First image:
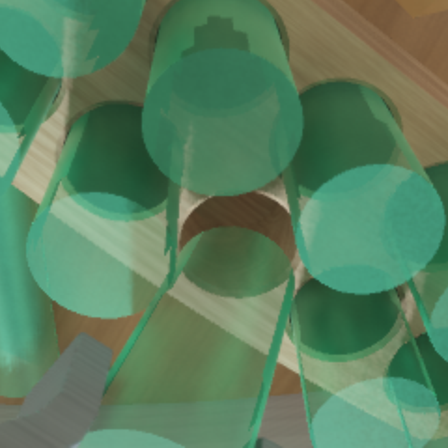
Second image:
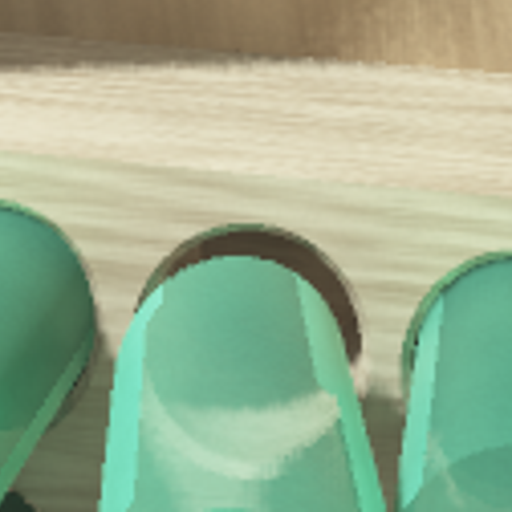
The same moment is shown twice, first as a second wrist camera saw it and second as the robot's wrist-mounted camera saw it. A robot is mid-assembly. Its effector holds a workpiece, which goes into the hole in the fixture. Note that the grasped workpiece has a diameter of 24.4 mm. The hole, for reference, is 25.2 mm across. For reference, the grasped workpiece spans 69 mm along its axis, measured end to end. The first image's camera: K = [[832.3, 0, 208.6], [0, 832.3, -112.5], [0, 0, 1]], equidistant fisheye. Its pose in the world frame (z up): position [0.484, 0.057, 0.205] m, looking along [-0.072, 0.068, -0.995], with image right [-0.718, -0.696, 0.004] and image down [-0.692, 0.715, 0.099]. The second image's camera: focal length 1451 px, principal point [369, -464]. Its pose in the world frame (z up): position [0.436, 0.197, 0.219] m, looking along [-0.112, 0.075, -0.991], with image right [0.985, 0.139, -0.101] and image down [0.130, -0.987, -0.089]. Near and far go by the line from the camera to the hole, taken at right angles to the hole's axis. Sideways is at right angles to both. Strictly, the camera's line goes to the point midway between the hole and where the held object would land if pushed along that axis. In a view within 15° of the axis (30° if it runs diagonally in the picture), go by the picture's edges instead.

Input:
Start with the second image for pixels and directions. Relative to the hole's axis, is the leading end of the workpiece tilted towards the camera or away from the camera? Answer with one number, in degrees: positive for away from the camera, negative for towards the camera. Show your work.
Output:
Leading end at [230, 374]
20 mm back along its center line: [237, 468]
If it were straight, that would be at [188, 478]
The difference has a component of 27.7 px towards the camera
At about 11.14 px/mm, that's 27.7 / 11.14 = 2.5 mm
Its tail end leans asin(2.5 / 20) = 7° that way, so its leading end points away from the camera
Answer: +7
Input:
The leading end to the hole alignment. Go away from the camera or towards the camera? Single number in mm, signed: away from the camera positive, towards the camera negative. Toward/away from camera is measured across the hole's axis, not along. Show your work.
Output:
The second image: leading end at [230, 374], hole at [249, 350]
The first image: leading end at [234, 278], hole at [239, 245]
Let g be the gap along the axis, d the offset away from the second image's camera, and s the offset to the right in the second image
s ≈ -0.9 mm
In the second image it looks 2.8 mm out along the axis: 0.44 g + 0.9 d = 2.8
In the first image it looks 6.8 mm out along the axis: 0.51 g - 0.4 d - 0.77 s = 6.8
Solving: g = 10.4 mm, d = -2.0 mm
Answer: +2.0
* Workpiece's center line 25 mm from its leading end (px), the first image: [209, 340]
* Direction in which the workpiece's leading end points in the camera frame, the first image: [0.20, 0.00, 0.98]
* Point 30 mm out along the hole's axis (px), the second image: [190, 501]
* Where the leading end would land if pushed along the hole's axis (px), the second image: [249, 329]
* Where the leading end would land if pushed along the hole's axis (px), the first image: [233, 252]
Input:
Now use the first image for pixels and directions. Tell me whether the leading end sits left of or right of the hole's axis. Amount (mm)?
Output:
1.4 mm left
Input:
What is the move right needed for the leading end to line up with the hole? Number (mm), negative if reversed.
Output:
+1.4
